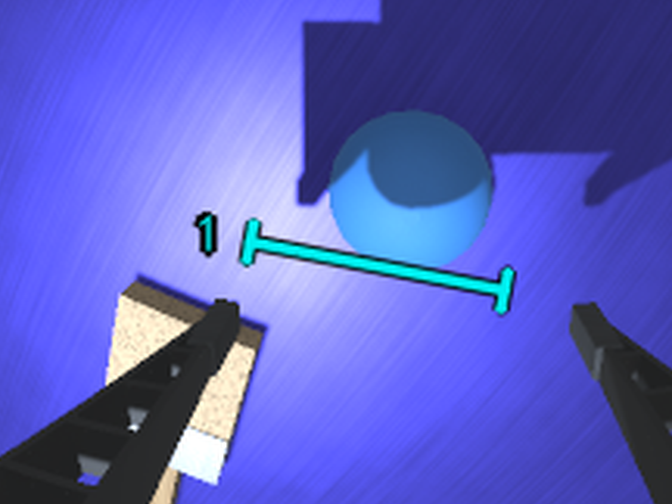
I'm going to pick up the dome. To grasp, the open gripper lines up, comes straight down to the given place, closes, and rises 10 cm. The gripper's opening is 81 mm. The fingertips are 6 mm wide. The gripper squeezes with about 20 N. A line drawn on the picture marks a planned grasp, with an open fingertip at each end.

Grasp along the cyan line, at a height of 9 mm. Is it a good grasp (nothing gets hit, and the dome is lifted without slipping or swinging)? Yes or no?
No
